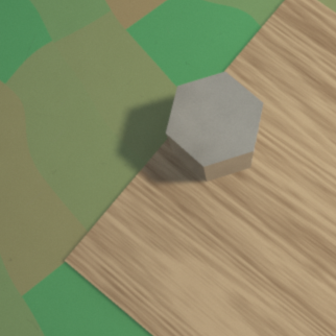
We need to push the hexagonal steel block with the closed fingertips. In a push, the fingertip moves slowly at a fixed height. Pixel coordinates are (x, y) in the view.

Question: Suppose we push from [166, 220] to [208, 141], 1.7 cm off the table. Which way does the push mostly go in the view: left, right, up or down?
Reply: up

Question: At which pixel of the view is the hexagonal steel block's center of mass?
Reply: [215, 128]

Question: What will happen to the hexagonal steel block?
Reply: It slides along with almost no turn.
